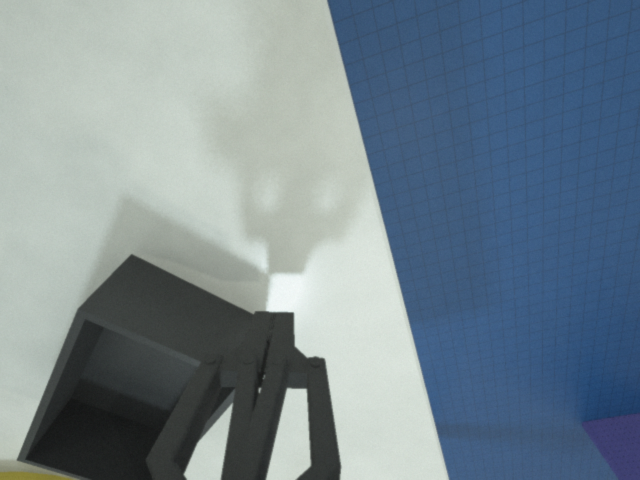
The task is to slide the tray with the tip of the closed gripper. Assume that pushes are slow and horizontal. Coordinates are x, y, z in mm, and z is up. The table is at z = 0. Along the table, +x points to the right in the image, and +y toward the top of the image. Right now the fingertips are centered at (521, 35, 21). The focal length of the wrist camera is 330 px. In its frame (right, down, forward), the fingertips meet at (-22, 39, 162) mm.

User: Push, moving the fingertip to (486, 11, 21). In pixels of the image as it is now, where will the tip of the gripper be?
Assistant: (212, 352)

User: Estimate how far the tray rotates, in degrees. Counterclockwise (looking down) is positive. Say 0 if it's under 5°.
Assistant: 0
